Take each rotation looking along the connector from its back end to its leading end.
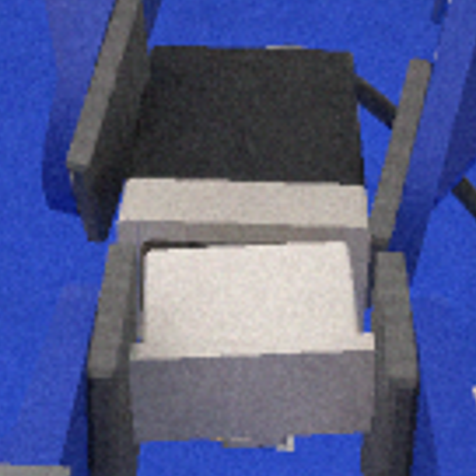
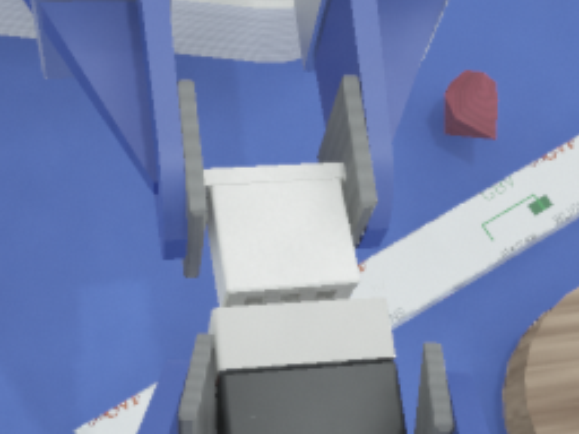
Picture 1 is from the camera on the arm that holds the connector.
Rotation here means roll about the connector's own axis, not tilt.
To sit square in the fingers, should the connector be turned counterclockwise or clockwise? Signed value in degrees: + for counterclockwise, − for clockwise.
-3.6

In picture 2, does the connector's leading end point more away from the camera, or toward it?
toward
